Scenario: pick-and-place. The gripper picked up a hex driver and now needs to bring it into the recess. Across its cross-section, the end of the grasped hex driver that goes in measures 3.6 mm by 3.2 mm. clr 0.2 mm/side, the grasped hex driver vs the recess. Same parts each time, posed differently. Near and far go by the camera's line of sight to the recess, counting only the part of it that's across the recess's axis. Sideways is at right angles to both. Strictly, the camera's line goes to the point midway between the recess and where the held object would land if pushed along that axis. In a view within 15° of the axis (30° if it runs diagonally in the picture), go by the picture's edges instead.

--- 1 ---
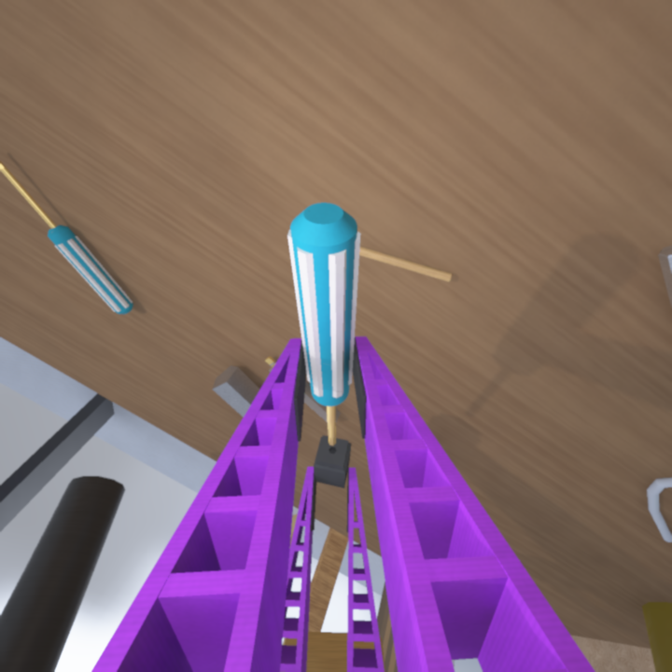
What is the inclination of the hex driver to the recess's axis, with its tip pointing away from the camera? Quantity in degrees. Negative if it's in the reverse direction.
0

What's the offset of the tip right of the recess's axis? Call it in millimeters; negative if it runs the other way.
-0.1

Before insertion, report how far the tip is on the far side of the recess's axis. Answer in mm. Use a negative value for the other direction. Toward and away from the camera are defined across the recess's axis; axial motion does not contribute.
-0.1

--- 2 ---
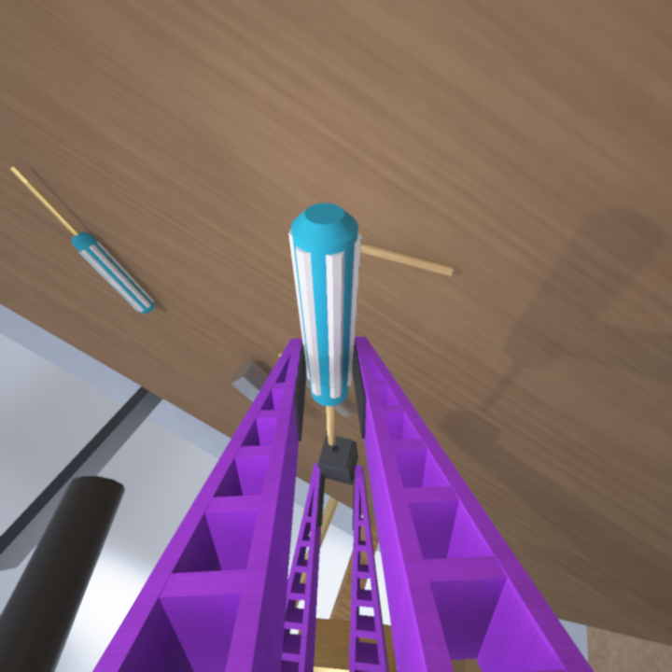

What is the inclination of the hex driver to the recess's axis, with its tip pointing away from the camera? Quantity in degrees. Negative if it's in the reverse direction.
-1

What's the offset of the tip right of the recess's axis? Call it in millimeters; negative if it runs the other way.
-0.9

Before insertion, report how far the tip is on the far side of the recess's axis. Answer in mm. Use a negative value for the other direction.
0.6

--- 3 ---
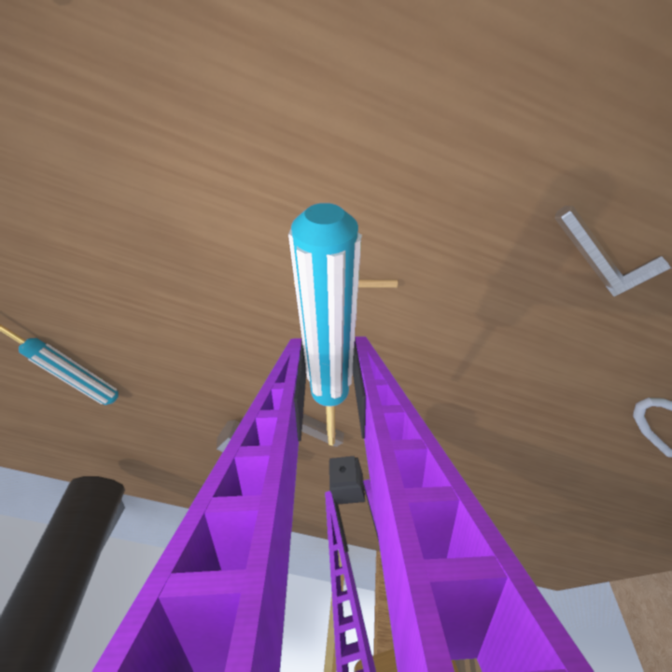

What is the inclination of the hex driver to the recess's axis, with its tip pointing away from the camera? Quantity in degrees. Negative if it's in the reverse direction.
6

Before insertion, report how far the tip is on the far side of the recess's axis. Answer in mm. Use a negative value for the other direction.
3.8

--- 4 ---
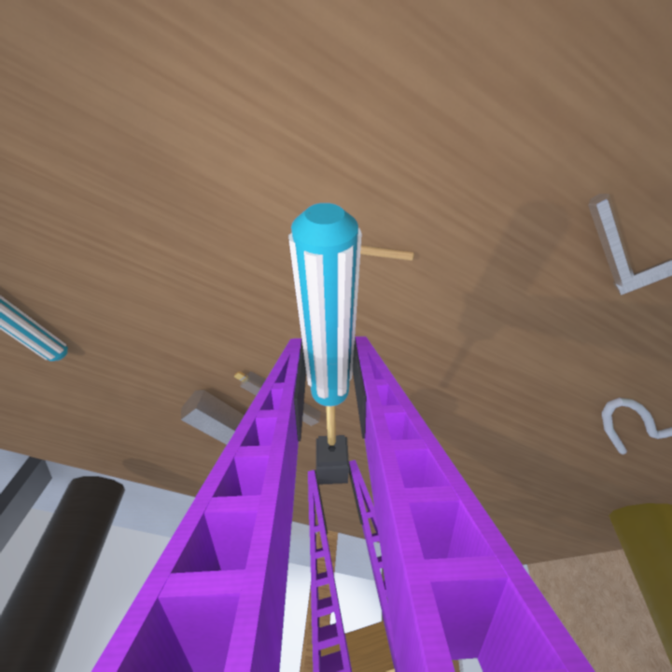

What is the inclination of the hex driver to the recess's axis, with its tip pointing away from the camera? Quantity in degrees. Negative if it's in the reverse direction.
0

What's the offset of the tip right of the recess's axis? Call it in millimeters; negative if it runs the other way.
0.0

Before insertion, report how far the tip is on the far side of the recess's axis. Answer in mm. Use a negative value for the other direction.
0.0

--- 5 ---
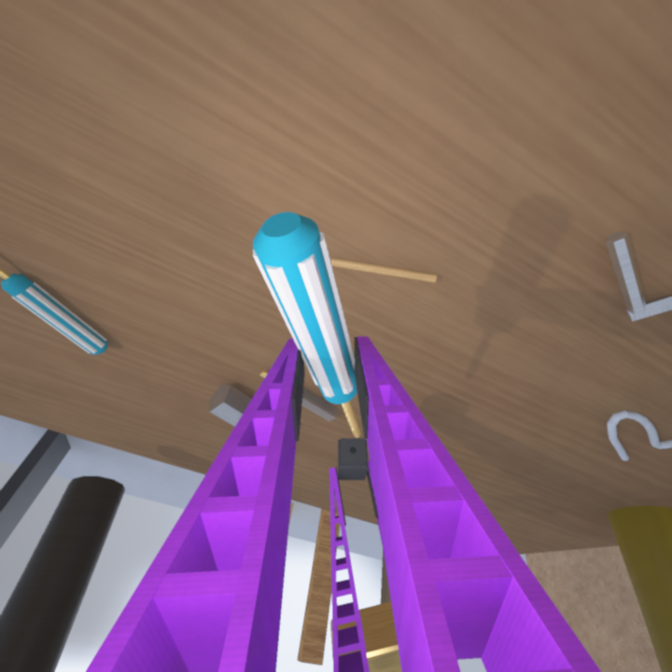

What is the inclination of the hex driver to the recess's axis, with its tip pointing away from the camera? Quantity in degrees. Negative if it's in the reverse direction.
2

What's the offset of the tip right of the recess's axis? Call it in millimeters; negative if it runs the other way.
1.0

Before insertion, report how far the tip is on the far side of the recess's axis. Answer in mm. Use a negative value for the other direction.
-0.3

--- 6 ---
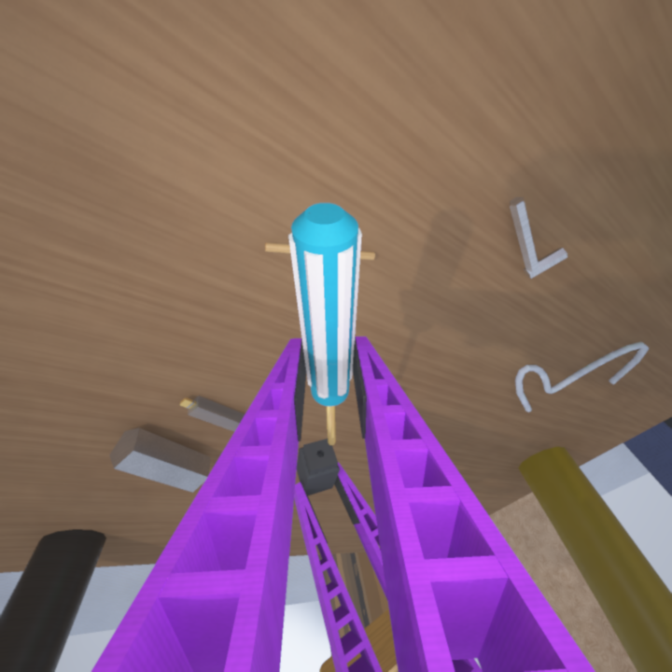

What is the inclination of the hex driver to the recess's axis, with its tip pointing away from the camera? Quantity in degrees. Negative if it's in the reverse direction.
6

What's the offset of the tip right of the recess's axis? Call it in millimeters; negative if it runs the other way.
3.8

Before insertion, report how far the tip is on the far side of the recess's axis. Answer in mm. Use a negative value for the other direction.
3.9

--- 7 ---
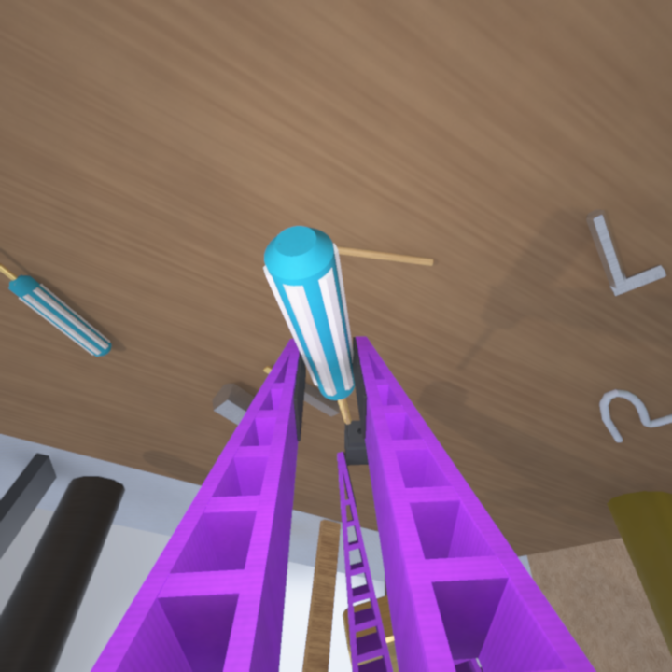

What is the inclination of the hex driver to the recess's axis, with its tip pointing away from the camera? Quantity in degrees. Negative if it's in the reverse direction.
9

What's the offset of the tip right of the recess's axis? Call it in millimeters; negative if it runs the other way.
-7.3

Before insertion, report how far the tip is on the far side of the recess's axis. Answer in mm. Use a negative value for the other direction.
-6.3
